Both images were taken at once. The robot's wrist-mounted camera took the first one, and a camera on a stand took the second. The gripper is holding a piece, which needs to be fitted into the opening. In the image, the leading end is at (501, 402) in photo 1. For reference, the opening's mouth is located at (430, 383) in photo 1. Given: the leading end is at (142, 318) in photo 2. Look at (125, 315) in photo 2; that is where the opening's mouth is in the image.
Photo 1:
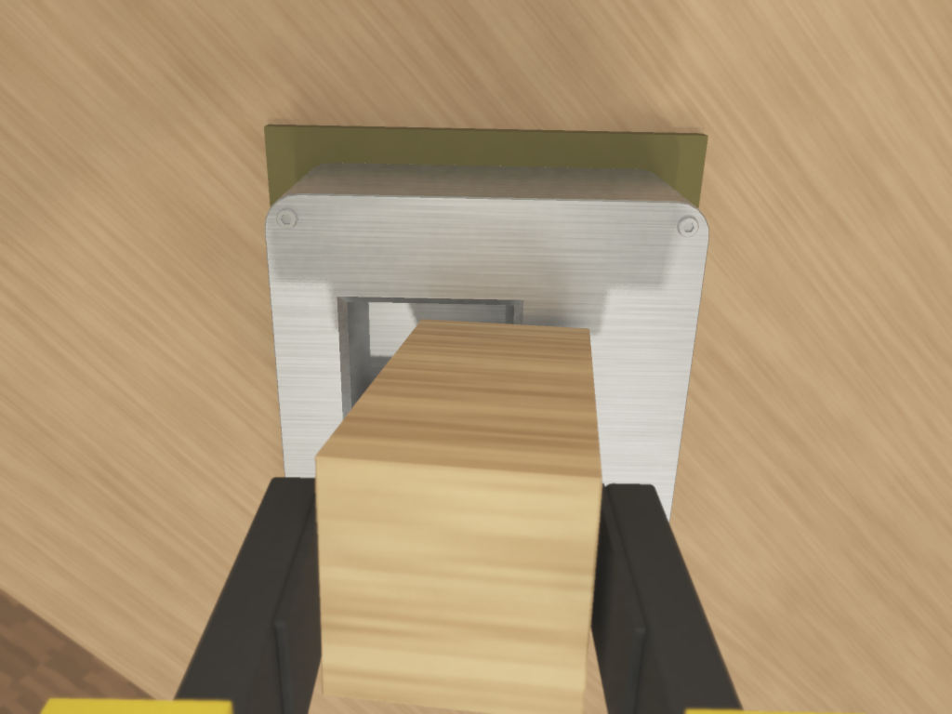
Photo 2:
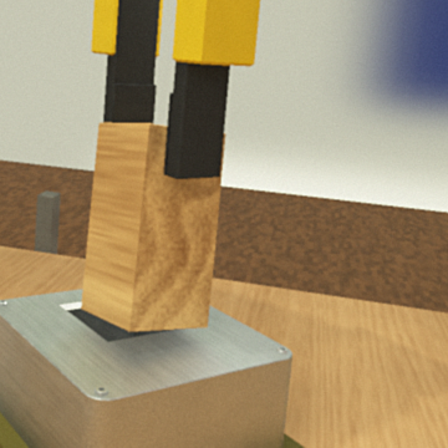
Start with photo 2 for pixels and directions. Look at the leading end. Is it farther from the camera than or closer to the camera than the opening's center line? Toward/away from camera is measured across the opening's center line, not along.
Closer
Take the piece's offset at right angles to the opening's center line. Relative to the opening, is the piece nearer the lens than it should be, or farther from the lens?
Nearer
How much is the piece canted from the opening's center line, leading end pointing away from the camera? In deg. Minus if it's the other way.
-9
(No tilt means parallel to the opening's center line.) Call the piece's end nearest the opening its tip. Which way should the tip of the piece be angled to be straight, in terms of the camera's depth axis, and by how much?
Away from the camera, 9°
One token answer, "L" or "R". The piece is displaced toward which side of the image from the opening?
R
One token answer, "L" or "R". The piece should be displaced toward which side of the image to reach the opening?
L
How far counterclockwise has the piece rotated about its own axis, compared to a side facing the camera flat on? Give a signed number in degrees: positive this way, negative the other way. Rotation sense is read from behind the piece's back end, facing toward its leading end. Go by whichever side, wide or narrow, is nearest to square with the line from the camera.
35
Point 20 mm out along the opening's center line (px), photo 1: (425, 420)
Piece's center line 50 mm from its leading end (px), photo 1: (477, 496)
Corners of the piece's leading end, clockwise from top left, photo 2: (80, 309), (154, 306), (207, 327), (129, 332)
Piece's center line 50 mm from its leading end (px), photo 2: (154, 201)
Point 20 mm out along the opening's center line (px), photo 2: (128, 272)
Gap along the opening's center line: 5.5 mm
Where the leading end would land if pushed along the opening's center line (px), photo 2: (141, 330)
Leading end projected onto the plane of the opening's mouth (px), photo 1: (500, 392)
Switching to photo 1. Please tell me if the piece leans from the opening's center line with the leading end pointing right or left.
Right
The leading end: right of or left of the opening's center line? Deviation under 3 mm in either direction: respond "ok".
Right
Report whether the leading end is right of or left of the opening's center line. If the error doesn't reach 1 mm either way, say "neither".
Right
